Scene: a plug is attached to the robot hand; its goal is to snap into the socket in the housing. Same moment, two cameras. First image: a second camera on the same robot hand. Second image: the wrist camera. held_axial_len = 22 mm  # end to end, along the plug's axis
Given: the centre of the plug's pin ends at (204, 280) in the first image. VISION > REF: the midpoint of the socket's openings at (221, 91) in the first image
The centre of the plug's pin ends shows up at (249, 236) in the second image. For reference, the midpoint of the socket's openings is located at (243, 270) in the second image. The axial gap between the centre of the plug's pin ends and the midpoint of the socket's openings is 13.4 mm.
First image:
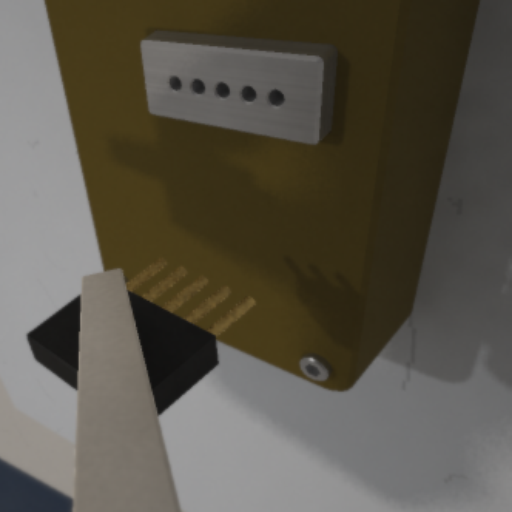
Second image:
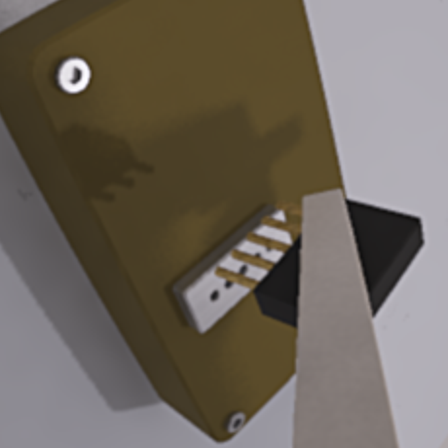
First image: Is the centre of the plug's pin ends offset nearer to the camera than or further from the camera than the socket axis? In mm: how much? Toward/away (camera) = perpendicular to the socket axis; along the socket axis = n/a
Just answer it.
9 mm further
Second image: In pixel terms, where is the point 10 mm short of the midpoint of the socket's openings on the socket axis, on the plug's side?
(285, 291)
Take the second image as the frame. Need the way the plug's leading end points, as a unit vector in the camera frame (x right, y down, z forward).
[-0.75, -0.26, 0.61]
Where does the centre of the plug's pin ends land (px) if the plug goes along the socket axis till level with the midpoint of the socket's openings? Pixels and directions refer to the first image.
(264, 222)
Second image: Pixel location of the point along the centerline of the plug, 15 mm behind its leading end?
(342, 266)
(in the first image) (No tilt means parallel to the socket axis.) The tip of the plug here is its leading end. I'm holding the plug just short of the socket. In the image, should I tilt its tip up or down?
Up
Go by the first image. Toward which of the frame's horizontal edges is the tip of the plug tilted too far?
Toward the bottom edge
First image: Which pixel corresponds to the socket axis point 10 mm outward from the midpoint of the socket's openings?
(170, 131)
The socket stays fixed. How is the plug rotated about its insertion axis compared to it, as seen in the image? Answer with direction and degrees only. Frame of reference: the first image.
counterclockwise 2 degrees
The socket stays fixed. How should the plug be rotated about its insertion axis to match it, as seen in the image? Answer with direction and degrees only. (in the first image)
clockwise 2 degrees
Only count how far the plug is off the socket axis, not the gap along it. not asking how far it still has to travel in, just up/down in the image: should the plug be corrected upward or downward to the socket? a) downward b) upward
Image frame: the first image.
b
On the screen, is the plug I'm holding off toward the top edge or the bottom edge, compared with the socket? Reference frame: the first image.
bottom
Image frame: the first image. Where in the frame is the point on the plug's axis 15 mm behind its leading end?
(118, 348)
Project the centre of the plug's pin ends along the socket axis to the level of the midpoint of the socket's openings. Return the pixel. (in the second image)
(188, 209)
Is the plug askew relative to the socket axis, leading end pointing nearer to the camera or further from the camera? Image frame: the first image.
Nearer
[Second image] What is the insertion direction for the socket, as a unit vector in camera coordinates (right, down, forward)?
[-0.68, -0.32, 0.65]
